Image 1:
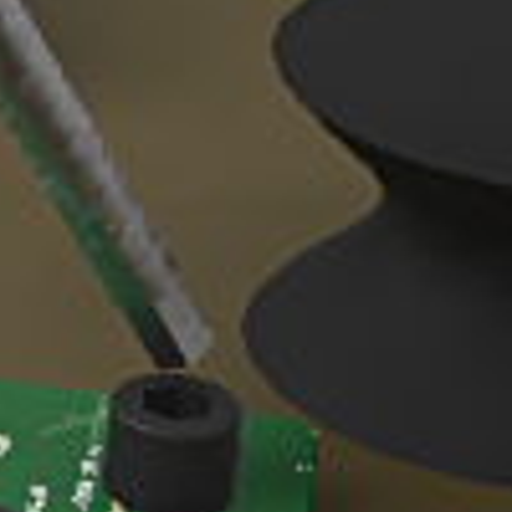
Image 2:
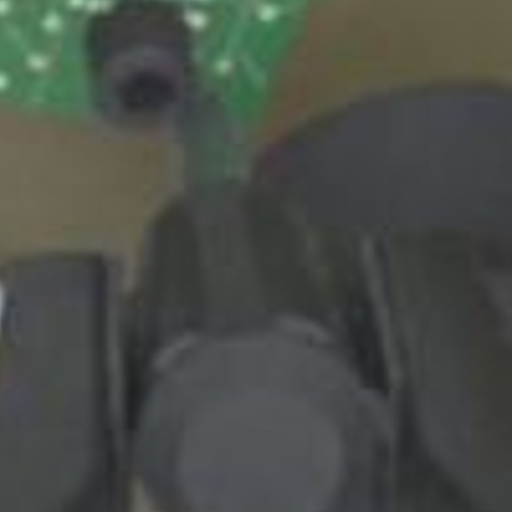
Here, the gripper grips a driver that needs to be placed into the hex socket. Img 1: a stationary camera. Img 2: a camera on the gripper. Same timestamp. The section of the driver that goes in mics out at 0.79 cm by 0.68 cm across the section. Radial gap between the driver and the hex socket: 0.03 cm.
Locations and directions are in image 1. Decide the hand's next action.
Tilt the driver's rear end 29° to the right and 14° away from the viewer, pivoting on its tip. Twist it 18° clockwise, as seen from its rear end. Shift the driver 7.4 mm toward the viewer. Then slide it straight in.

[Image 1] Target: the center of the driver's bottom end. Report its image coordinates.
x=183, y=349

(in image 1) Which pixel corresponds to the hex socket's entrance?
x=176, y=402

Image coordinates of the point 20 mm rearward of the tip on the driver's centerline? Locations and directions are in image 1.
x=104, y=217

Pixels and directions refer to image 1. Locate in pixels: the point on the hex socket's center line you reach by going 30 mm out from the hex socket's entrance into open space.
x=201, y=151

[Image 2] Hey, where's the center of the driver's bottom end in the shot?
x=203, y=114

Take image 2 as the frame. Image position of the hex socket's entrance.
x=145, y=93

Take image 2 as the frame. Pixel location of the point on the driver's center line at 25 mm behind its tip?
x=211, y=163

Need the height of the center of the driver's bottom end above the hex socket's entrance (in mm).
2.7 mm

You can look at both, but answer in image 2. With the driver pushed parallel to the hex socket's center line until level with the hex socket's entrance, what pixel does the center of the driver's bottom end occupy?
x=200, y=100

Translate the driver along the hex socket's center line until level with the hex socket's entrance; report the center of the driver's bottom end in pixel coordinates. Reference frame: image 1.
x=181, y=371

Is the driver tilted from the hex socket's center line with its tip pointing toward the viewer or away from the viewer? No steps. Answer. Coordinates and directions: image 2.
Away

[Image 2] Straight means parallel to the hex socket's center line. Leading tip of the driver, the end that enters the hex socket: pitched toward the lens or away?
Away
